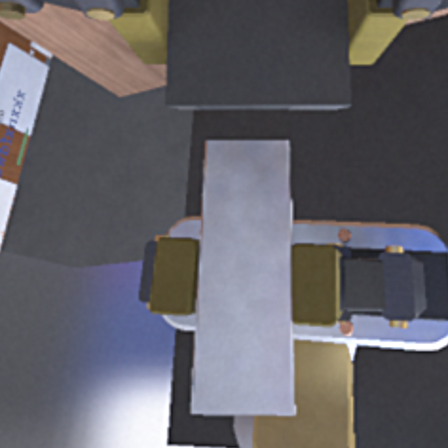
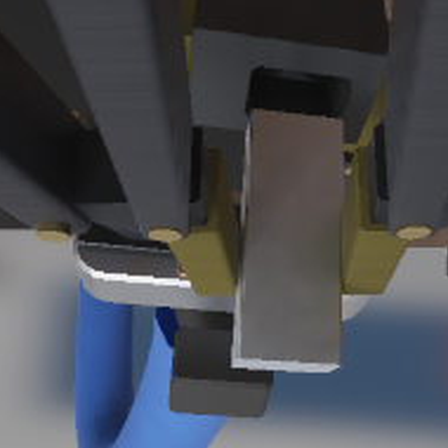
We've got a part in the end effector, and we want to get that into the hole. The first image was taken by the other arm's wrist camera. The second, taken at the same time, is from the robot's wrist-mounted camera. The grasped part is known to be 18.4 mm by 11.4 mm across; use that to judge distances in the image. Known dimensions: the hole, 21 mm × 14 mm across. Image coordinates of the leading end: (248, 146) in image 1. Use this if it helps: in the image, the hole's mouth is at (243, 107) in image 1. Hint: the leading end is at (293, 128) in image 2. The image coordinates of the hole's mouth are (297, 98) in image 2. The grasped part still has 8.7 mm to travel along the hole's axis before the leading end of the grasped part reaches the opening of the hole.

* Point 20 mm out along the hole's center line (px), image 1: (243, 198)
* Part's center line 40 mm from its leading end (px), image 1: (244, 354)
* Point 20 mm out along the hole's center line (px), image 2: (299, 170)
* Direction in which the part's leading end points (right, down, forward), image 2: [0.04, -0.95, 0.30]
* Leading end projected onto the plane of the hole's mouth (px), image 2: (293, 98)
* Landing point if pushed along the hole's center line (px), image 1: (248, 107)

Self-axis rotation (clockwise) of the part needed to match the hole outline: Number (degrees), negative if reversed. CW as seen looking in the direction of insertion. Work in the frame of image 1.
0

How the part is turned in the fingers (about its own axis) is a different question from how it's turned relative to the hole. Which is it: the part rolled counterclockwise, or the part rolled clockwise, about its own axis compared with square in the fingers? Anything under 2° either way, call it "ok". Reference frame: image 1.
Clockwise

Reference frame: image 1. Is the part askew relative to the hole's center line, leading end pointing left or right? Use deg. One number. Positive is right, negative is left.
1

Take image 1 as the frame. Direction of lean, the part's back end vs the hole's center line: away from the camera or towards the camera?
Towards

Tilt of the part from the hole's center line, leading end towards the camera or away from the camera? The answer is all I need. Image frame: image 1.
Away
